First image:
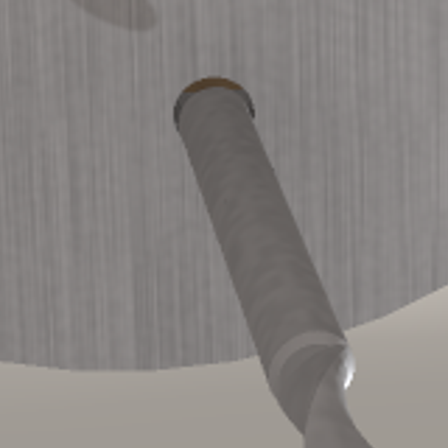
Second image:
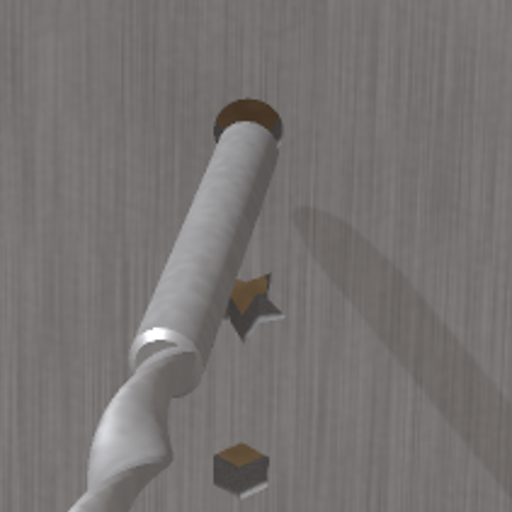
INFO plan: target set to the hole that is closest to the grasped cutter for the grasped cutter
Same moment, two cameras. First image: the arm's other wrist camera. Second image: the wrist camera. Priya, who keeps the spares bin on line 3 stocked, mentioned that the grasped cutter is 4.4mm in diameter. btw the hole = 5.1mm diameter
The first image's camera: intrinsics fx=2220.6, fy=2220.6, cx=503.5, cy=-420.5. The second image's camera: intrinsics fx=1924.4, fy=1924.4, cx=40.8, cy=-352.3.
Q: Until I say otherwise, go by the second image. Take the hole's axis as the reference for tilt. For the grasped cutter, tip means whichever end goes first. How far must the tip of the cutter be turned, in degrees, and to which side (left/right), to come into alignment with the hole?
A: 11.3 degrees, left

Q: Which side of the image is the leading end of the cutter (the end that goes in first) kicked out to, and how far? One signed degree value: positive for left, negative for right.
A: -11.3°

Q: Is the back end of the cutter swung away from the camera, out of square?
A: No

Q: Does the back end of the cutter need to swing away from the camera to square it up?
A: Yes
